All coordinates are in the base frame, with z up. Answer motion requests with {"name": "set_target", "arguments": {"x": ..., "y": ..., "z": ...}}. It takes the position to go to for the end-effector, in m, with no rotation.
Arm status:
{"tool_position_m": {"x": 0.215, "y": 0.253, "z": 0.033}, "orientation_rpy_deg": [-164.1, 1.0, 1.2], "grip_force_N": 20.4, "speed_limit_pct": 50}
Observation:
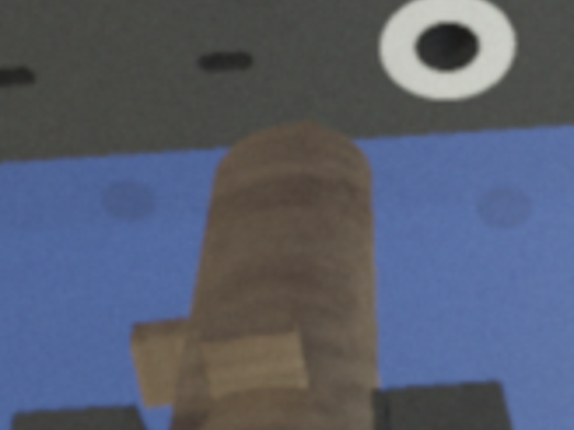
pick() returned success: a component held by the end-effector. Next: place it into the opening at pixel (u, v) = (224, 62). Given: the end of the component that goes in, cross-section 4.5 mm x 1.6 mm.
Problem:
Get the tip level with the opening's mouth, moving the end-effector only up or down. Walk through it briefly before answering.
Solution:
Now at {"x": 0.215, "y": 0.253, "z": 0.033}
Move by {"x": 0.000, "y": 0.000, "z": -0.006}
x: 0.215 + 0.000 = 0.215
y: 0.253 + 0.000 = 0.253
z: 0.033 - 0.006 = 0.027
Answer: {"name": "set_target", "arguments": {"x": 0.215, "y": 0.253, "z": 0.027}}
